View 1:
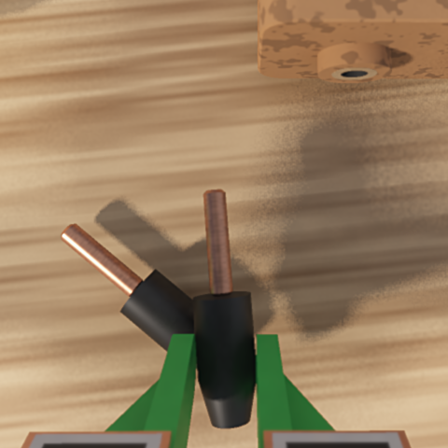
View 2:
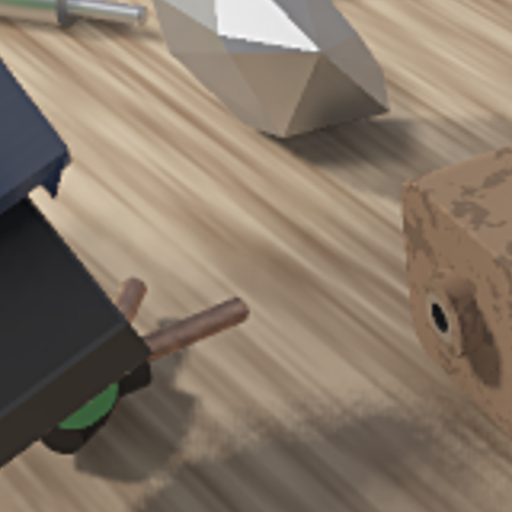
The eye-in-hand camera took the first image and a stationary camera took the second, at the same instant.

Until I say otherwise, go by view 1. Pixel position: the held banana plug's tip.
(214, 189)

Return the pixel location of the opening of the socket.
(354, 73)

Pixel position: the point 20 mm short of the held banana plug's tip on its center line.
(222, 307)

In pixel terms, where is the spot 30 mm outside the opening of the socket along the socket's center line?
(359, 249)

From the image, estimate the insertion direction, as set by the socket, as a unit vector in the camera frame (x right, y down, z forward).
[0.00, -0.99, 0.15]

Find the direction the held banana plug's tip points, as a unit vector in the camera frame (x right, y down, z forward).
[-0.08, -0.98, 0.16]

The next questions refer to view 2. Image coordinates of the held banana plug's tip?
(244, 307)

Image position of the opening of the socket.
(439, 318)

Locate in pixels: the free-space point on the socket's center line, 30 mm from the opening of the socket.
(248, 393)

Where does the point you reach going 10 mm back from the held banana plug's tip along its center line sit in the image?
(184, 333)

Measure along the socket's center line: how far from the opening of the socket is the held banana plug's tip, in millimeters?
20 mm

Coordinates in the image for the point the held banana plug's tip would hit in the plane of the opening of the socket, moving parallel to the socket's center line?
(362, 264)

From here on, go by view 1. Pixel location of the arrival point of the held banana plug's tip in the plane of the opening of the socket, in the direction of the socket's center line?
(215, 80)

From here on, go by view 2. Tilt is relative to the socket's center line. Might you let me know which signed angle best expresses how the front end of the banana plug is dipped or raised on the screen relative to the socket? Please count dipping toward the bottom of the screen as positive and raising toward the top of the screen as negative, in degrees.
-3°

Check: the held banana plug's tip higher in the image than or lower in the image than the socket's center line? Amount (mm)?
12 mm higher

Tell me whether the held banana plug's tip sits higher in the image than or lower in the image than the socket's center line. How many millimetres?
12 mm higher

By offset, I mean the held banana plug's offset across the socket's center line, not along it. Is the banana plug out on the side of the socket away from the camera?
Yes

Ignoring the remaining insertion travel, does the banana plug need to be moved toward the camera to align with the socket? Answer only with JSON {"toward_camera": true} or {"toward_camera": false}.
{"toward_camera": true}

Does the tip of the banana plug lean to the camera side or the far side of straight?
It leans to the far side, by 4°.

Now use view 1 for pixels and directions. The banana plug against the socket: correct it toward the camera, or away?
toward the camera

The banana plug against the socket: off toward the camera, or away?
away
